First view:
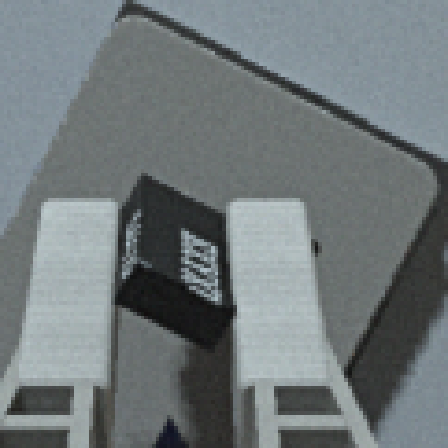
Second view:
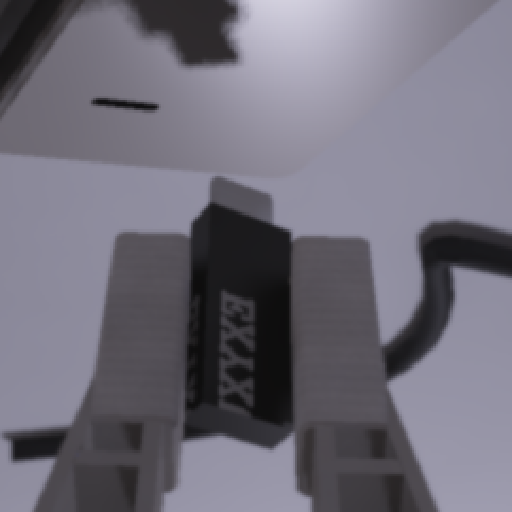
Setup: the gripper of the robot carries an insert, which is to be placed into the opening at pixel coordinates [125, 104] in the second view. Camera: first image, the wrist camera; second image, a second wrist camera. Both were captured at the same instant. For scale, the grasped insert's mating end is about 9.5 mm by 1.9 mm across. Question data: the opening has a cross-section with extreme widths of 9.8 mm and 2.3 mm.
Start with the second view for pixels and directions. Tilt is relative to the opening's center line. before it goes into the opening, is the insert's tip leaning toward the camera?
no
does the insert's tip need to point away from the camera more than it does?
no
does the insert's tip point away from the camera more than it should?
yes
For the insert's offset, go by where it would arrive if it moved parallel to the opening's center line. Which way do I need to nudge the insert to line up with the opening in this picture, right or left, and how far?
Left, 14 mm
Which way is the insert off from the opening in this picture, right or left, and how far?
Right, 14 mm
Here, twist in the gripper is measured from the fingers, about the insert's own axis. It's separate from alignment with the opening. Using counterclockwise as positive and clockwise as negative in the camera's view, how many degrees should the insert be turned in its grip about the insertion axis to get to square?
+29°
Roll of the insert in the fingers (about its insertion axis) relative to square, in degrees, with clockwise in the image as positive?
29°
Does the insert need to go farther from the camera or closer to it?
Closer to the camera, by 7 mm.
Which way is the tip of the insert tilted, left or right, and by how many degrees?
Right, 8 degrees
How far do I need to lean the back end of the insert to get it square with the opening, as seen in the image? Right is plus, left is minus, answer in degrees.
8°
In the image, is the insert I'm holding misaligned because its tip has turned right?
Yes
